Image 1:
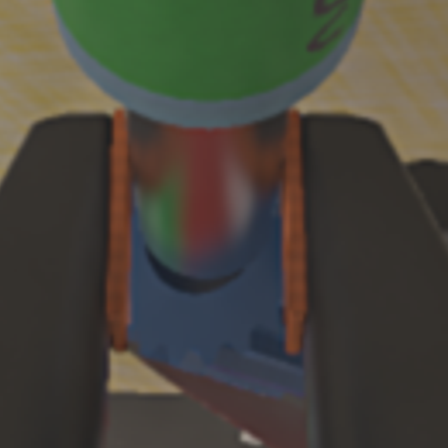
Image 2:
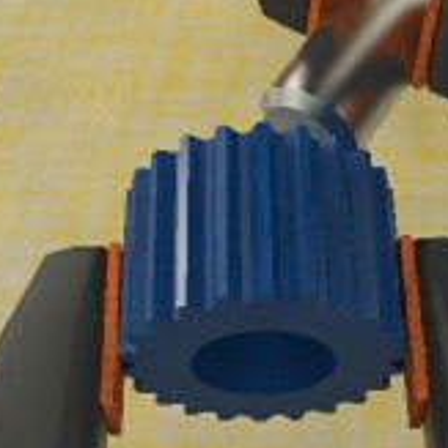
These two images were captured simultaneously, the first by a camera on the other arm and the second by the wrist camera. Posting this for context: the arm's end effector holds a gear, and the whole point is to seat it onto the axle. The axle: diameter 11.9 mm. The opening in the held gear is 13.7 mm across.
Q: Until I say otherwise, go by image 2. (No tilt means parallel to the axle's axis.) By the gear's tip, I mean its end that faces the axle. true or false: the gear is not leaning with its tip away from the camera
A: false
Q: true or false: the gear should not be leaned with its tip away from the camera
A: true
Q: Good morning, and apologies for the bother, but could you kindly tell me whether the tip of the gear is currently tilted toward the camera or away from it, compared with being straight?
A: Away
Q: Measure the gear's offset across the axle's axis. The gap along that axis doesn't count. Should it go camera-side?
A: Yes.
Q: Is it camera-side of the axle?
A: No.
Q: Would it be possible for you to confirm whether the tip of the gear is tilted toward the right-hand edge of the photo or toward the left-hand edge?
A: It is tilted toward the left-hand edge.
